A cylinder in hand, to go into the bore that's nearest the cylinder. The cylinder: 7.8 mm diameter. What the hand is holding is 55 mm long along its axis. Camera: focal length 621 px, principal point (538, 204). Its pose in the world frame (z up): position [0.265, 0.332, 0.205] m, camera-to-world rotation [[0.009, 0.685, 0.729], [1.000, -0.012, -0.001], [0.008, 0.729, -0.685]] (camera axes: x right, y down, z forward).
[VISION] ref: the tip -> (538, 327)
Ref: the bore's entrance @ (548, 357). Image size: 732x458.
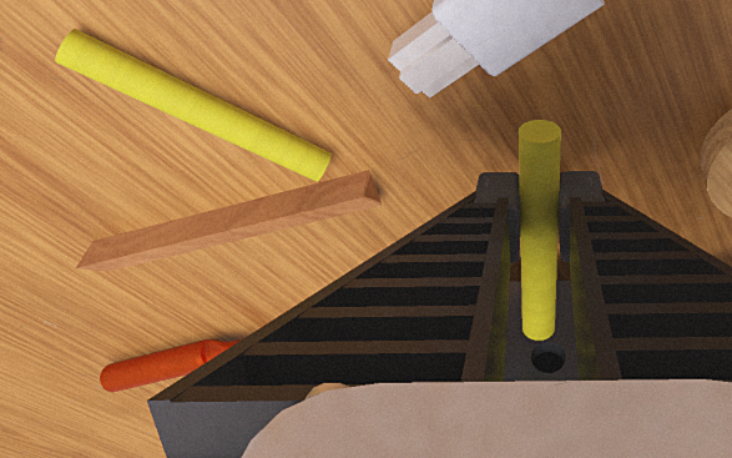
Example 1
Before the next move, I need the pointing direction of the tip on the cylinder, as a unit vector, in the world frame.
[0.99, -0.01, 0.13]
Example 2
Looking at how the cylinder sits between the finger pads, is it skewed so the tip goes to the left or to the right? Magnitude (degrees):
left, 1°
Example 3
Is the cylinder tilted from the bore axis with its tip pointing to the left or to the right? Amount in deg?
left, 1°
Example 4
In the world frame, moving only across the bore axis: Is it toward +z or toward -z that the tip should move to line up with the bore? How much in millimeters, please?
+z, 2.2 mm
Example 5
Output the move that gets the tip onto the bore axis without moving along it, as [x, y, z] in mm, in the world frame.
[0.0, 2.3, 2.2]
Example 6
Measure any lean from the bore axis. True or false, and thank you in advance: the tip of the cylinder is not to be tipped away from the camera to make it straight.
False
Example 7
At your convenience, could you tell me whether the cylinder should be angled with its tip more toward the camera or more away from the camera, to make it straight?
Away
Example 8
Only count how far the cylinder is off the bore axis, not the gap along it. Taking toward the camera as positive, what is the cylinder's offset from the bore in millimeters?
-2.2 mm
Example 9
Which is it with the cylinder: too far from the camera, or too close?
Too far from the camera, 2.2 mm.
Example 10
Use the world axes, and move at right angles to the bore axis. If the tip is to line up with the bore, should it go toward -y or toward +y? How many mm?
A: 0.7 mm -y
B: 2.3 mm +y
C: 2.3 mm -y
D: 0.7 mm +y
B
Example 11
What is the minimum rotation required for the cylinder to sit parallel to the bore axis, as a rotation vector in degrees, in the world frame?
[0, 7, 1]
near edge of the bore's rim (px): (548, 373)
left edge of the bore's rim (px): (530, 357)
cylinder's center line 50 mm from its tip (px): (539, 154)
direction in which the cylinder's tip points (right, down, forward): [0.00, 0.77, 0.64]
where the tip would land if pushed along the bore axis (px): (539, 349)
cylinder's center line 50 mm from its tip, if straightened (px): (536, 176)
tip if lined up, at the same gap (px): (548, 335)
